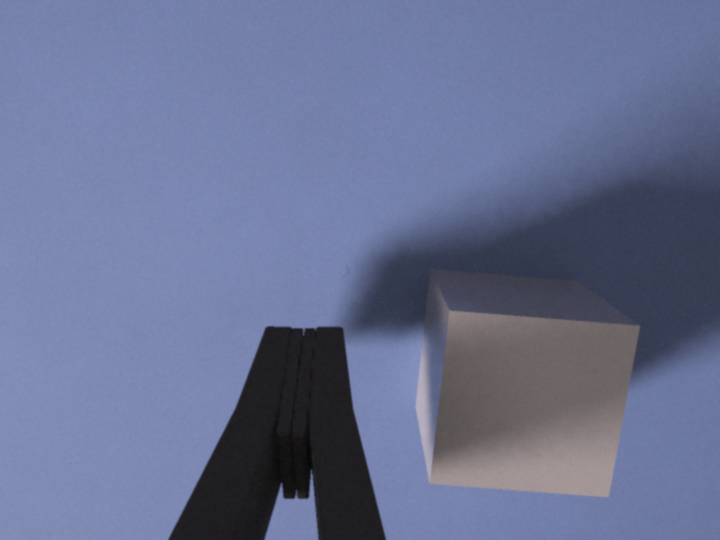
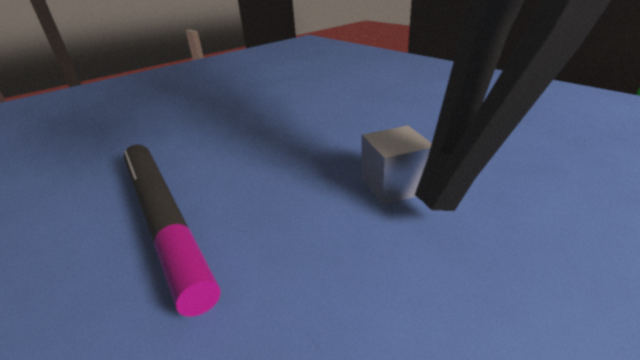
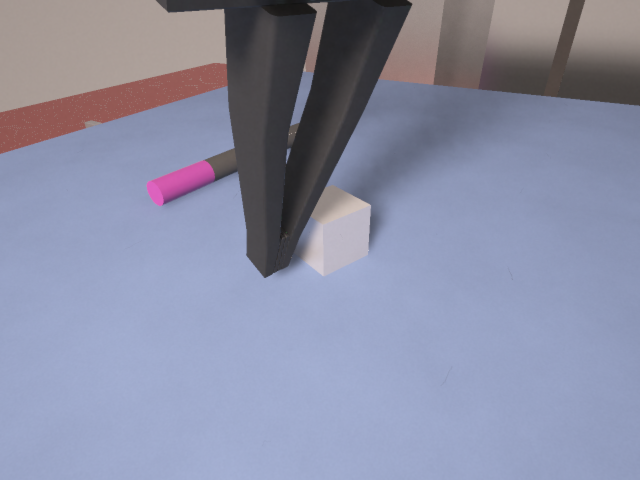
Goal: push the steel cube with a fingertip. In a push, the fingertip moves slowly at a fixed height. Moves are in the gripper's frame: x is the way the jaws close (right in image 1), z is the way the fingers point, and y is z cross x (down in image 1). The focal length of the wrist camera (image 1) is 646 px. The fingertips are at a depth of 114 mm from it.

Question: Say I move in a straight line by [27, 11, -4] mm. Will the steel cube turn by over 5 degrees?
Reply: Yes
